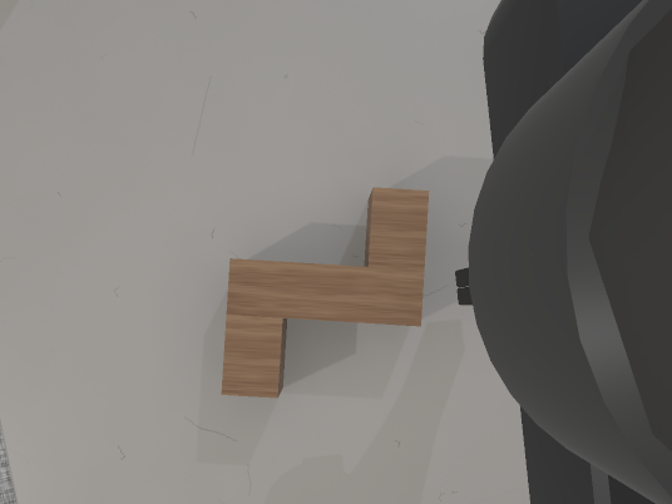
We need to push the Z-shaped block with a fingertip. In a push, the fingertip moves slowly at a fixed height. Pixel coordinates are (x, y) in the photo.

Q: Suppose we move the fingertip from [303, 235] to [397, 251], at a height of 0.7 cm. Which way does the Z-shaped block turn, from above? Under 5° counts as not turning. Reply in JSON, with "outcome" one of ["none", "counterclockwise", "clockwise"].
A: {"outcome": "clockwise"}
